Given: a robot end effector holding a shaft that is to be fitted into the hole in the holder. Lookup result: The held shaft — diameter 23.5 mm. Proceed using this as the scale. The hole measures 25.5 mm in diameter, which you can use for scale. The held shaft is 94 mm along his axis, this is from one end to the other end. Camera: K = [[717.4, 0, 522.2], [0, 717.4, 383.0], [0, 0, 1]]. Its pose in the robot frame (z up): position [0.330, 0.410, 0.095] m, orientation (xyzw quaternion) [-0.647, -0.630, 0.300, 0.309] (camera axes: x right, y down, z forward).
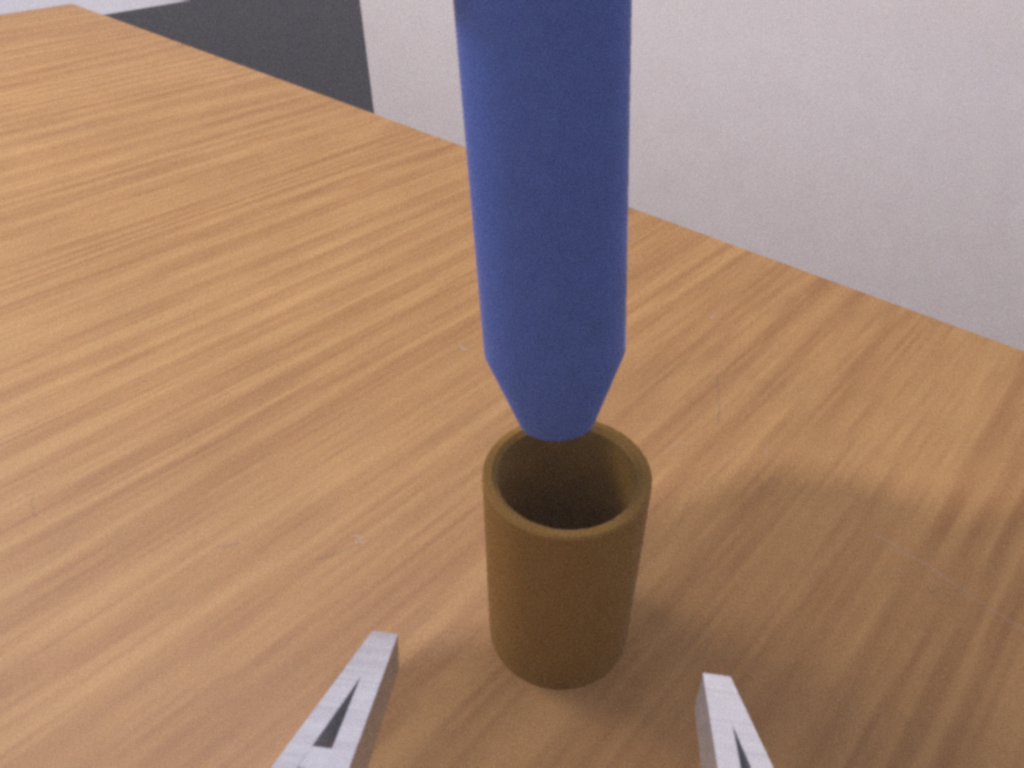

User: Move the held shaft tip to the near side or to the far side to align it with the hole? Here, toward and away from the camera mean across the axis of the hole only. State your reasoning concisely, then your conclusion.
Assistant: Tip at (557, 420), hole at (566, 471)
Gap along the axis ≈ 9.4 mm
Pushed straight in, it lands at (555, 458)
Its miss has a component of 12.1 px to the far side
Scale that way ≈ 3.93 px/mm
Offset = 12.1 / 3.93 = 3.1 mm
Answer: near side
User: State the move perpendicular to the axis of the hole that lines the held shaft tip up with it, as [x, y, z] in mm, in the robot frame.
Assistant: [3.3, 1.9, 0.0]
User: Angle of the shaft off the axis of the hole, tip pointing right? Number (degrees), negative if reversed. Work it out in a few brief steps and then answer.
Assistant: Tip at (557, 420)
50 mm back along its center line: (546, 120)
If it were straight, that would be at (568, 137)
The difference has a component of 24.5 px left
At about 7.3 px/mm, that's 24.5 / 7.3 = 3.4 mm
Its upper end leans asin(3.4 / 50) = 4° that way, so its tip points right
Answer: +4
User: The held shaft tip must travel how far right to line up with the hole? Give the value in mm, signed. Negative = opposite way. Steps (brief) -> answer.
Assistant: Tip at (557, 420), hole at (566, 471)
Gap along the axis ≈ 9.4 mm
Pushed straight in, it lands at (555, 458)
Its miss has a component of 12.1 px left
Scale that way ≈ 5.5 px/mm
Offset = 12.1 / 5.5 = 2.2 mm
Answer: +2.2
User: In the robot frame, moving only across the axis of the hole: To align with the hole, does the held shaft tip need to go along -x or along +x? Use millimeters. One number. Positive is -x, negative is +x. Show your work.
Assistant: Move right ≈ 2.2 mm, along [0.10, 0.99, 0.00]
Move to the far side ≈ -3.1 mm, along [-0.99, 0.10, 0.00]
x: 2.2 × 0.1 + -3.1 × -0.99 = 3.3 mm
Answer: -3.3
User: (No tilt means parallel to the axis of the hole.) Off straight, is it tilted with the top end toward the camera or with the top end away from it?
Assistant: Top away
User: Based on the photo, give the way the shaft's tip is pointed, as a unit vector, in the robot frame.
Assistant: [0.18, 0.05, -0.98]
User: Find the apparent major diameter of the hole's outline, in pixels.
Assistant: 141 px
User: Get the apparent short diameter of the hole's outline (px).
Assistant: 102 px
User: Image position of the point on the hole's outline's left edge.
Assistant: (496, 467)
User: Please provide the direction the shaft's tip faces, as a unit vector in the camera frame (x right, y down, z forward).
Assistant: [0.05, 0.88, 0.48]
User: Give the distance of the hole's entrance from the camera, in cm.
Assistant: 13.1 cm
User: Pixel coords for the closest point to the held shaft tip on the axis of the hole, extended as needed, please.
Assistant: (569, 432)
